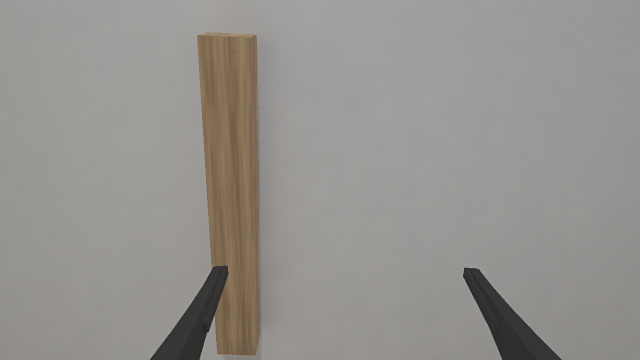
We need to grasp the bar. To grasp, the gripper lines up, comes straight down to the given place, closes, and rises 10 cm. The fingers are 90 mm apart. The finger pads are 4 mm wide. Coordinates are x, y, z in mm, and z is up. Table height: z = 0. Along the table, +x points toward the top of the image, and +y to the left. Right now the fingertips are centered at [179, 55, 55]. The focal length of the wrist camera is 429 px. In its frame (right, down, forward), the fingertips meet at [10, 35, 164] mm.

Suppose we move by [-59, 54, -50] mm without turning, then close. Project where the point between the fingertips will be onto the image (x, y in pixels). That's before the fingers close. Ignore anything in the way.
[239, 307]

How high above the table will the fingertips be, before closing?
5 mm

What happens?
It's held firmly, and lifts cleanly.
